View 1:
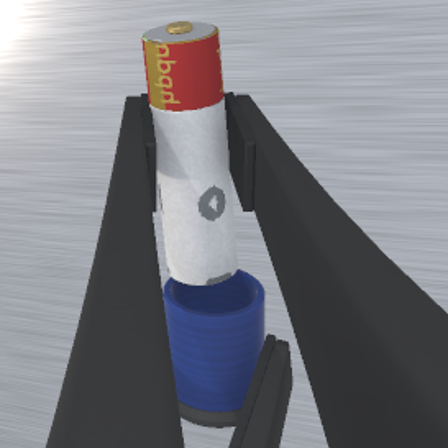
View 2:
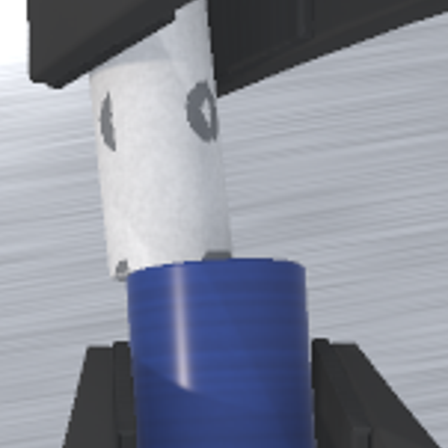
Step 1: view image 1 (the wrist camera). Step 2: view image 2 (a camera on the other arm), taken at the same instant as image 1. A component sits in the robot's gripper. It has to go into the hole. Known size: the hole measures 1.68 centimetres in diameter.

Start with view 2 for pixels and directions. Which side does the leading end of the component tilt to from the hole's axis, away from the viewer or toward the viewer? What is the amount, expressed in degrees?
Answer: Away, 2 degrees
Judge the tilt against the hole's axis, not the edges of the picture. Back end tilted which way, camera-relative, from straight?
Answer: Toward the camera.
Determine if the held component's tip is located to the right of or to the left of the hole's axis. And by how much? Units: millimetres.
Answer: Left, 4.8 mm
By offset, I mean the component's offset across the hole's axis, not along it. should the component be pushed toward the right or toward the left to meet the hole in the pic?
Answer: toward the right
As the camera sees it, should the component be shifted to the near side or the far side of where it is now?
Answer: the near side
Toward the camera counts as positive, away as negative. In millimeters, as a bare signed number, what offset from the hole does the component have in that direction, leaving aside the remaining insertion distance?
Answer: -5.6
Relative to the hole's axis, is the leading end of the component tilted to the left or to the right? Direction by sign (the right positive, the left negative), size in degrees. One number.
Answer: +3
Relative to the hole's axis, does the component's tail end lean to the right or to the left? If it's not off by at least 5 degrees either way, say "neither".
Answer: neither
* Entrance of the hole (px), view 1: (213,289)
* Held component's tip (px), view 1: (202,267)
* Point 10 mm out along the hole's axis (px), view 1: (212,243)
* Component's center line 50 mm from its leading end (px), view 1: (179,31)
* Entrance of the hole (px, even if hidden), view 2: (215,270)
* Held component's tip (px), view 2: (172,274)
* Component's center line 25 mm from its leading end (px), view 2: (149,58)
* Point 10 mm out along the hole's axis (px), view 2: (210,181)
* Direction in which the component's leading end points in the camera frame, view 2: [0.10, 0.99, -0.04]
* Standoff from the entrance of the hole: 0.6 mm
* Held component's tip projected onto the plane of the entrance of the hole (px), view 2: (172,279)
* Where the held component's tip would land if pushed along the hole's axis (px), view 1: (202,270)
